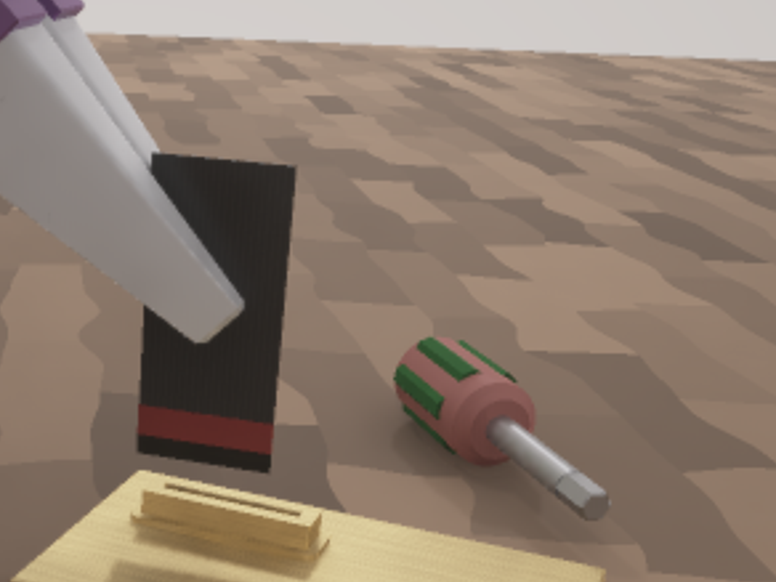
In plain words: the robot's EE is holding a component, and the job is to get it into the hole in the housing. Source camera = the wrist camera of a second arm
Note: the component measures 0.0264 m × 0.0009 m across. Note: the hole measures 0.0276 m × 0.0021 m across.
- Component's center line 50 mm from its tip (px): (220, 205)
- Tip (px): (202, 462)
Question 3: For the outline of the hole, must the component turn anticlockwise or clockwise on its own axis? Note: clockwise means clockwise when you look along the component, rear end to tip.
Clockwise
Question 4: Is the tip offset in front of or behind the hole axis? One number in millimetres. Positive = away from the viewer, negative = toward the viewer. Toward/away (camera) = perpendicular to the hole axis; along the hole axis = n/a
0.7
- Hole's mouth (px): (231, 499)
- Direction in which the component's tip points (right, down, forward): [-0.04, 0.94, 0.35]
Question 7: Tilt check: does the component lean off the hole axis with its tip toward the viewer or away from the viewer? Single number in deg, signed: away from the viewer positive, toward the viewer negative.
0.0
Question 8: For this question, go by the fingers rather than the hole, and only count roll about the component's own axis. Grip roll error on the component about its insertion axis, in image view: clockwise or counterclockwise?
clockwise
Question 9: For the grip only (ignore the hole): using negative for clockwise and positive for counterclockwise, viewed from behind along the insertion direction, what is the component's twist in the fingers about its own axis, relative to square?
-4.0°
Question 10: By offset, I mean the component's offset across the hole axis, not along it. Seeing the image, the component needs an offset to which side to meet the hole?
The right
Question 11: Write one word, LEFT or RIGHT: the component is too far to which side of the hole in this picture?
LEFT
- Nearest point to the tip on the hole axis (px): (233, 466)
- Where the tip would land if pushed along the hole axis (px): (199, 495)
